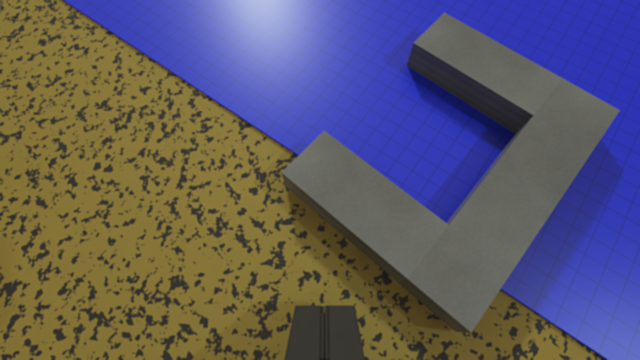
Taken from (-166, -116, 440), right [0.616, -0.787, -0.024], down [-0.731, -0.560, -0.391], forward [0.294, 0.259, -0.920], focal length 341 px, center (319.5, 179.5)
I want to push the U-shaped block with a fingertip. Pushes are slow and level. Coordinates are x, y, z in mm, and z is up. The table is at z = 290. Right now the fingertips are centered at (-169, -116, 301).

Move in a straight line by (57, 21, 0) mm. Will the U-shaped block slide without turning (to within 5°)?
No

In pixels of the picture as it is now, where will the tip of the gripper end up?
(366, 187)
